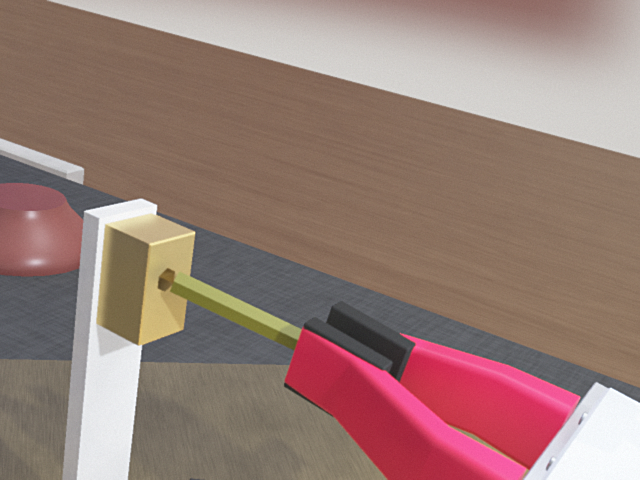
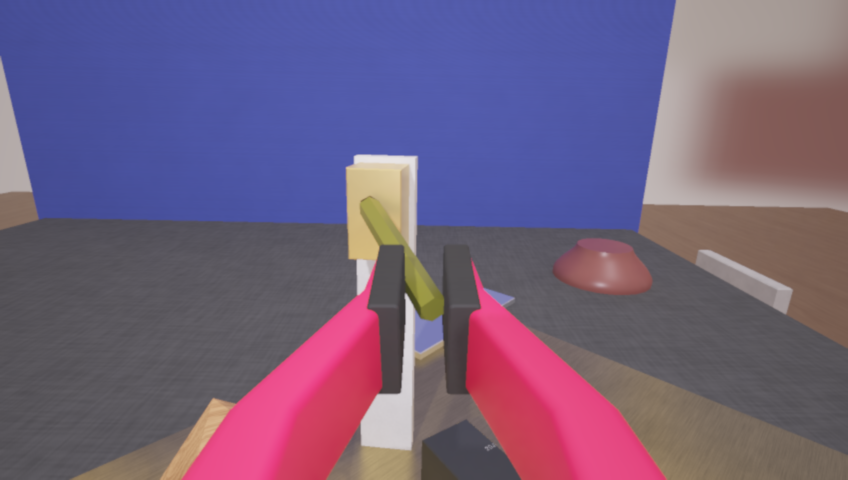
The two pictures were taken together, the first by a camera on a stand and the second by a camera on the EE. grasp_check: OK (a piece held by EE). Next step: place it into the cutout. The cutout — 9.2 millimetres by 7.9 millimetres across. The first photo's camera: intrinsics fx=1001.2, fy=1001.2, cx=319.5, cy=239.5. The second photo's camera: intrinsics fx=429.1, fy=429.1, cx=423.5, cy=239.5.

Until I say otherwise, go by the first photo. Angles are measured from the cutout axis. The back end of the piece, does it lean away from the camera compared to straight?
Yes
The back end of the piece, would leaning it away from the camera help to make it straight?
No
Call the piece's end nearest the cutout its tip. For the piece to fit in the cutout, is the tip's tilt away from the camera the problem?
No
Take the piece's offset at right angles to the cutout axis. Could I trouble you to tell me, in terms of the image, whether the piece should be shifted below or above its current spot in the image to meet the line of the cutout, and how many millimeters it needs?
Below, 0.8 mm
